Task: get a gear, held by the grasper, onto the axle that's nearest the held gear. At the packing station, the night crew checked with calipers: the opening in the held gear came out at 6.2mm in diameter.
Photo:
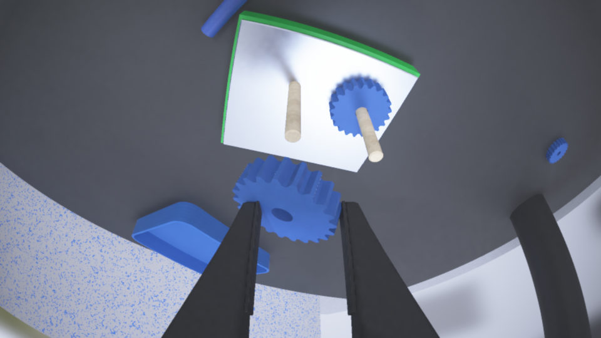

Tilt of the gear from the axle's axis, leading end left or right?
Right
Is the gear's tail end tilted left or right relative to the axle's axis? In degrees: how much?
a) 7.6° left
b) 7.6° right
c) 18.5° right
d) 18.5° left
d
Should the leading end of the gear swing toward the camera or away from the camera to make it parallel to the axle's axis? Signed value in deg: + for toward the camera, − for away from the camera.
-1.5
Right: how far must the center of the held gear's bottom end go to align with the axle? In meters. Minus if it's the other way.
-0.0001
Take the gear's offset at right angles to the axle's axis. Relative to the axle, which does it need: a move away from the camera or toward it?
toward
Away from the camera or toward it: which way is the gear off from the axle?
away
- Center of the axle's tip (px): (292, 137)
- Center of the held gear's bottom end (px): (291, 194)
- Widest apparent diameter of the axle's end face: 14 px
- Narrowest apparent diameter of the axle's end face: 10 px
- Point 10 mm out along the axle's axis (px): (291, 158)
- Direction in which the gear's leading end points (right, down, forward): [0.32, -0.71, 0.63]
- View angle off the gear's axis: 57.2°
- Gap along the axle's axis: 0.0212 m
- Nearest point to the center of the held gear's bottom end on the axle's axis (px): (291, 187)
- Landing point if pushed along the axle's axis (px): (292, 144)
